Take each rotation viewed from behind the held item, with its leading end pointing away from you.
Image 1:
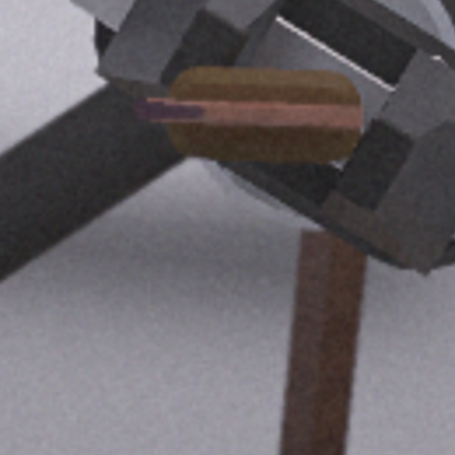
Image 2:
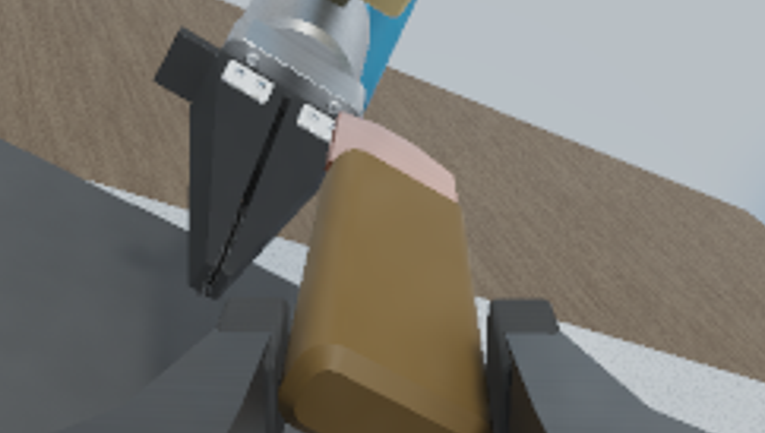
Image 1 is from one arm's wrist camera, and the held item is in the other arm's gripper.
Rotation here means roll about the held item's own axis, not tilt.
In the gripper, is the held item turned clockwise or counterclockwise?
clockwise

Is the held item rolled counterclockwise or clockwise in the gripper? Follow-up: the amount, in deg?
30° clockwise

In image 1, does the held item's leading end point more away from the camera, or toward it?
toward
